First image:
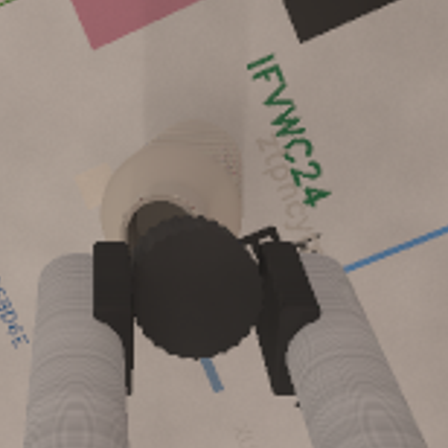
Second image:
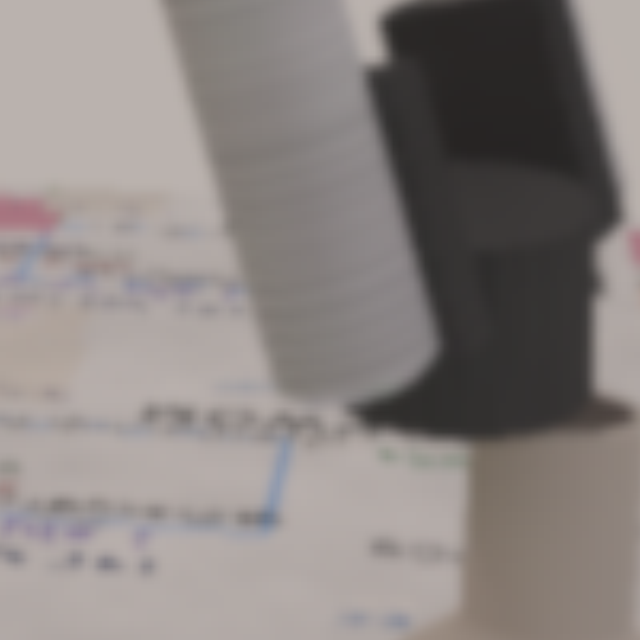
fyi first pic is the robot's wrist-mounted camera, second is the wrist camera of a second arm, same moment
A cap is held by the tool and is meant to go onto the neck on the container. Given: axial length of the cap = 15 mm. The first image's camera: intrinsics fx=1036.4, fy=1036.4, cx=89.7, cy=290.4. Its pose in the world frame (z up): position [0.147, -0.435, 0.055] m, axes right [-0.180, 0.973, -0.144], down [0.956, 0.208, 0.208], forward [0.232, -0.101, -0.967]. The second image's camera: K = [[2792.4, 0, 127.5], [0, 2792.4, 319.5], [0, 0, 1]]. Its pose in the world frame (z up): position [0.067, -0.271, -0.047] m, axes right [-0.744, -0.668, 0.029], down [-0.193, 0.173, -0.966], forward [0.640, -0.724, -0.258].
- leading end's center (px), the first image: x=187, y=275
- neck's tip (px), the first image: x=160, y=234
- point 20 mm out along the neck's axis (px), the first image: x=149, y=257
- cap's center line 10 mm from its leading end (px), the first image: x=193, y=288
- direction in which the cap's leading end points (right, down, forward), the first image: [0.00, -0.21, 0.98]
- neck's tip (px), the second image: x=561, y=409
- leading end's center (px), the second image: x=462, y=389
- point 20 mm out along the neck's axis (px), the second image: x=580, y=146
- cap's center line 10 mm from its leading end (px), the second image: x=463, y=263
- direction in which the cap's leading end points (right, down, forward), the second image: [0.04, 0.93, 0.38]
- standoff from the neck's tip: 2 mm
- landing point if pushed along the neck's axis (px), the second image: x=461, y=409
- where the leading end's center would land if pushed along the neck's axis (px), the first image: x=188, y=273
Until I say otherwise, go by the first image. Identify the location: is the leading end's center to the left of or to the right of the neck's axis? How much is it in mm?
right, 4 mm
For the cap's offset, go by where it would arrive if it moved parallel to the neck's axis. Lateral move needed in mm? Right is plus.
-4 mm
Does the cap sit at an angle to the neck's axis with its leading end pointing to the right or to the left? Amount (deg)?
left, 8°
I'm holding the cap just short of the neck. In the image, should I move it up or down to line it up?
up
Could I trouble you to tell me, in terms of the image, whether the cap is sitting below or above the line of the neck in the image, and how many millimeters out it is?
Below, 6 mm
